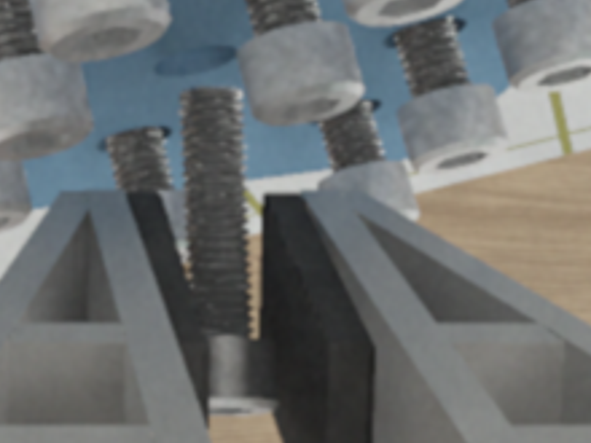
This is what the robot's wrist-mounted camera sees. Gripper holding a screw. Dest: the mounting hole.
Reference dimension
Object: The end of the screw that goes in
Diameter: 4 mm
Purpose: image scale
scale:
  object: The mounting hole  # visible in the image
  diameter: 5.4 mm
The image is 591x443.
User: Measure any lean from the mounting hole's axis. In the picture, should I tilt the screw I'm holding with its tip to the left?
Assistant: Yes
